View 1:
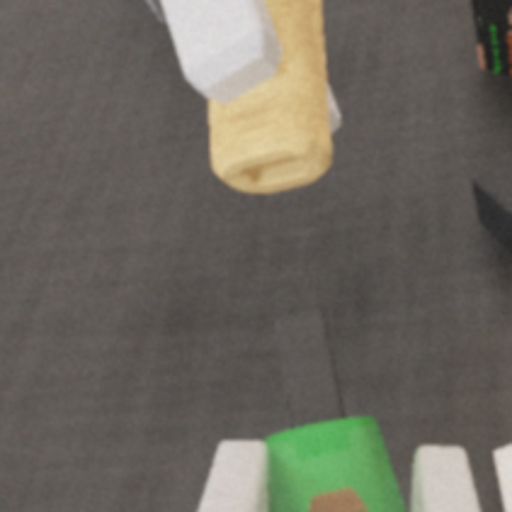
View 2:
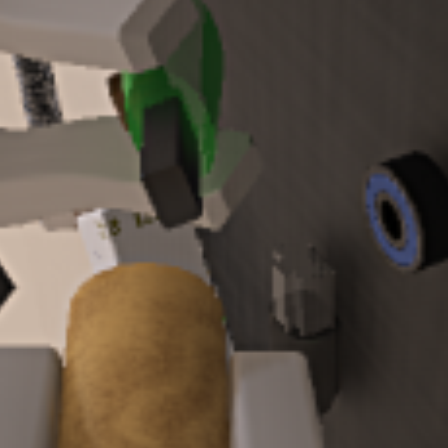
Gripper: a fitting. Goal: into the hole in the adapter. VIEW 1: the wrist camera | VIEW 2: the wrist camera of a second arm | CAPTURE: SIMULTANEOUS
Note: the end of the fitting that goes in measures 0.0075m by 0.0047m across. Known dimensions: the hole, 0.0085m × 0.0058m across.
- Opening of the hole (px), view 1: (274, 172)
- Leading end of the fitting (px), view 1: (297, 318)
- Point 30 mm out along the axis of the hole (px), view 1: (286, 378)
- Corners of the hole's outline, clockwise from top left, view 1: (238, 171), (292, 157), (310, 173), (258, 186)
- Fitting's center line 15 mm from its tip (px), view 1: (318, 421)
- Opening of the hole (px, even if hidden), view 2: (145, 325)
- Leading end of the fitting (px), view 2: (171, 197)
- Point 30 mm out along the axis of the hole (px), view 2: (149, 140)
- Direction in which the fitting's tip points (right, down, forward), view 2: [-0.01, 0.58, -0.82]
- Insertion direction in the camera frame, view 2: [-0.01, 0.69, -0.73]
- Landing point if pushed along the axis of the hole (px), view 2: (171, 335)
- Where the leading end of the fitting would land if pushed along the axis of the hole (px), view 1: (289, 177)
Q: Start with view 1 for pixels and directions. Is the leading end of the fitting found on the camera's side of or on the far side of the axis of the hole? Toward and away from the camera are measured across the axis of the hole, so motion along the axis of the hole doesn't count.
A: Far side
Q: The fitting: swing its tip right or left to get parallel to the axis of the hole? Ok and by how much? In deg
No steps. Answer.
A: 7° right
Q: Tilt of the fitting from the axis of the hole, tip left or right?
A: Left
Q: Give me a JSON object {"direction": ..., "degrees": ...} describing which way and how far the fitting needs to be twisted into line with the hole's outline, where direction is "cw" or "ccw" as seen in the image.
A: {"direction": "ccw", "degrees": 23}
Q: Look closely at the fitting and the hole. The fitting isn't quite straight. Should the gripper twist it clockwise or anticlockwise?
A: anticlockwise
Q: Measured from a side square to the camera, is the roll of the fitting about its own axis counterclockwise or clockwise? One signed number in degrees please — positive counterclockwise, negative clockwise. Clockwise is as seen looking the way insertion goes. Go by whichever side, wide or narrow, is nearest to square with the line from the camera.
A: 0
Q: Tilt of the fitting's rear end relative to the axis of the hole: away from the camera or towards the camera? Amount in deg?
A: 3° towards
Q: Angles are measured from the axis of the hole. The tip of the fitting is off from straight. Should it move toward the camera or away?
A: toward
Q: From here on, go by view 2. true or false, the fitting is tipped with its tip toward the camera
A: true
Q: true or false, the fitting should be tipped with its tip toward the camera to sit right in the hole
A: false
